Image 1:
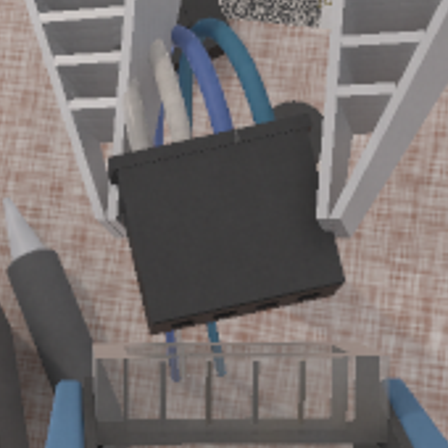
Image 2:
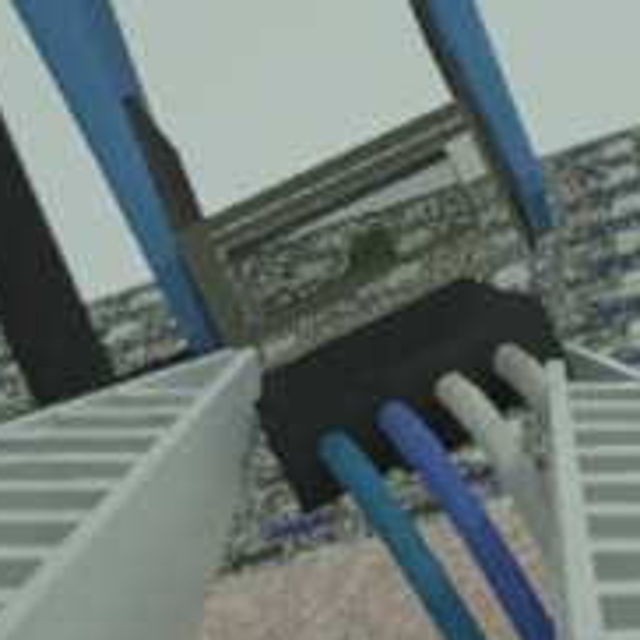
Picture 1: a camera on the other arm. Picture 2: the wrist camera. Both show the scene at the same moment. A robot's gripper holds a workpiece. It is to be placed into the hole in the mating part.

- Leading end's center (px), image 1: (245, 310)
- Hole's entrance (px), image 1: (232, 349)
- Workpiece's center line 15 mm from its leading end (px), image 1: (221, 208)
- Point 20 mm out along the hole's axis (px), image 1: (234, 191)
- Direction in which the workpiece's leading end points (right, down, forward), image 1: [0.21, 0.97, -0.14]
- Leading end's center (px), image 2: (369, 363)
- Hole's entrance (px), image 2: (350, 235)
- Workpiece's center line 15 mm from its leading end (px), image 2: (400, 386)
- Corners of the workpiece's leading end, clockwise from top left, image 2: (239, 384), (463, 274), (493, 343), (274, 454)
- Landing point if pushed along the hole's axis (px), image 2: (373, 363)
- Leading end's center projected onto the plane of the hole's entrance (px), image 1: (245, 338)

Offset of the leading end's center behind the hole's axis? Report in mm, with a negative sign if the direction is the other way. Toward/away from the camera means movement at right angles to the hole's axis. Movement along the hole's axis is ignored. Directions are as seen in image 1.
14

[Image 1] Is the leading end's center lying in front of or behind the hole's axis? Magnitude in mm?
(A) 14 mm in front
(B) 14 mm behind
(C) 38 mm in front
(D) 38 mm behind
B

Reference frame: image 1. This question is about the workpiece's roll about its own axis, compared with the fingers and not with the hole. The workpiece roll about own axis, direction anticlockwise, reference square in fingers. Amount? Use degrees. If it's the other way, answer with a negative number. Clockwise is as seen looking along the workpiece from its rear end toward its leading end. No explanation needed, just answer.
23

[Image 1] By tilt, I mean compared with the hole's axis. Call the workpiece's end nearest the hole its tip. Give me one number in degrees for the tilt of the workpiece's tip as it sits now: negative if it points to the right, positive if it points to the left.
-14°

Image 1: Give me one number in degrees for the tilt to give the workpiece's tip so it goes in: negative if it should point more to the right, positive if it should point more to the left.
+14°

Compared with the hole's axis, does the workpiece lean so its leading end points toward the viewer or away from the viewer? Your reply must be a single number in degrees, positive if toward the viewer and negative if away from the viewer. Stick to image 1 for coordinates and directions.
15

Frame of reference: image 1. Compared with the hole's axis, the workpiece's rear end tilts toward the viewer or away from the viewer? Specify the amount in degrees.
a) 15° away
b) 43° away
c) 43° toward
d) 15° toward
a
